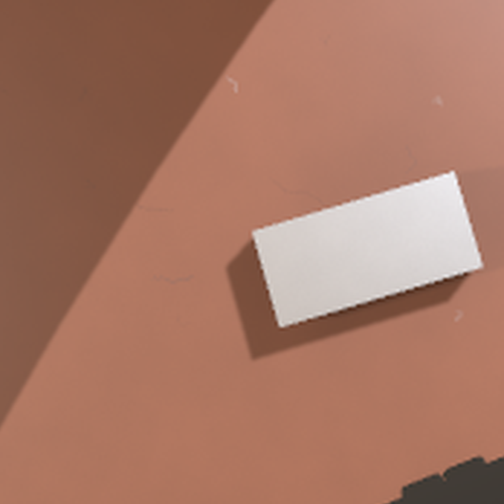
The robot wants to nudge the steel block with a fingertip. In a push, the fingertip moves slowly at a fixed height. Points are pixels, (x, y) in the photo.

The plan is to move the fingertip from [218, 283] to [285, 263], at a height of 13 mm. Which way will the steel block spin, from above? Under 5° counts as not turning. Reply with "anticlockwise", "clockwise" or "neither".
neither
